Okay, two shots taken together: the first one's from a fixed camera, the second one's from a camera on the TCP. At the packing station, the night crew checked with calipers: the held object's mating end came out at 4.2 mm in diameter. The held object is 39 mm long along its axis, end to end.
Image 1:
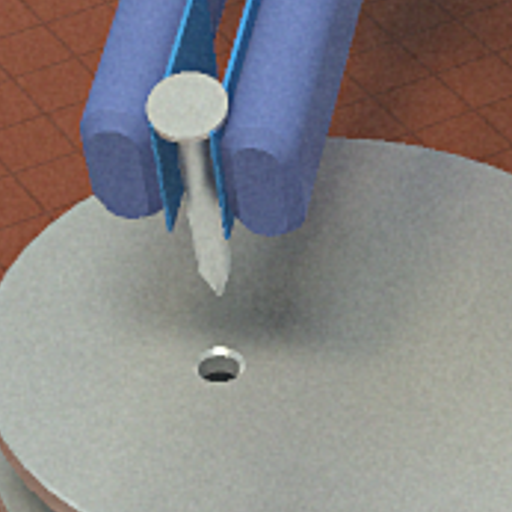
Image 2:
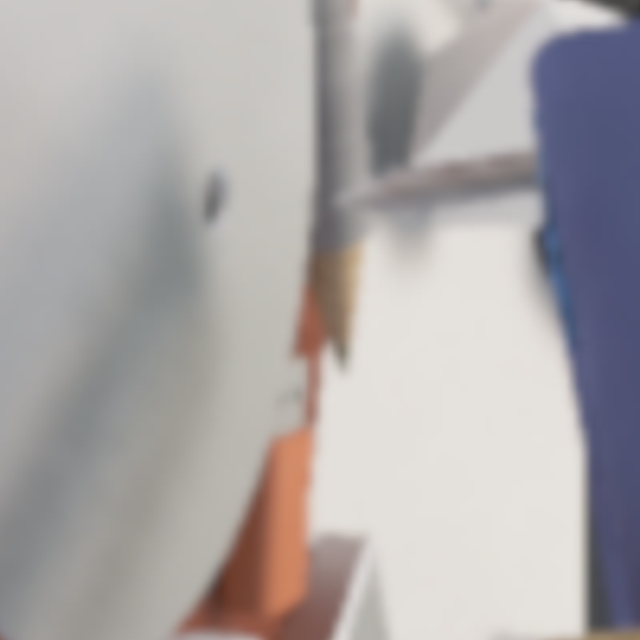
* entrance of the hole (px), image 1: [219, 364]
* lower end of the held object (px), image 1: [219, 293]
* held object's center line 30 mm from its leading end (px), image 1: [194, 149]
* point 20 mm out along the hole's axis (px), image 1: [214, 237]
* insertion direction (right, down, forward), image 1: [0.03, 0.80, 0.60]
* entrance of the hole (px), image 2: [218, 199]
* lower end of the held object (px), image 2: [335, 201]
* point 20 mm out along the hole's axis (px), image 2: [427, 210]
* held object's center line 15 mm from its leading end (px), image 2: [498, 176]
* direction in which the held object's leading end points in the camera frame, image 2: [-0.99, 0.15, 0.03]
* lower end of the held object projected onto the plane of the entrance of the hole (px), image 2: [217, 195]
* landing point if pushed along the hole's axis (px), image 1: [222, 365]
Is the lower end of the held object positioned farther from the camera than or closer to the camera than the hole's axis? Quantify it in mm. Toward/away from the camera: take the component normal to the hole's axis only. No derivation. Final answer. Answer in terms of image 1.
closer, 0.1 mm
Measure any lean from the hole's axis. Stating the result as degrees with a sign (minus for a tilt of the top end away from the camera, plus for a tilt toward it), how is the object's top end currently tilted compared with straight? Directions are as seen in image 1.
+18°
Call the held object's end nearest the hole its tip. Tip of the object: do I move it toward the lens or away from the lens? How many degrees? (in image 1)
Toward the lens, 18°
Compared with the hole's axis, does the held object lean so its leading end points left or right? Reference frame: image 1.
right
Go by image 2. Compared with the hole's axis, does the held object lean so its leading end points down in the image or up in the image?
down
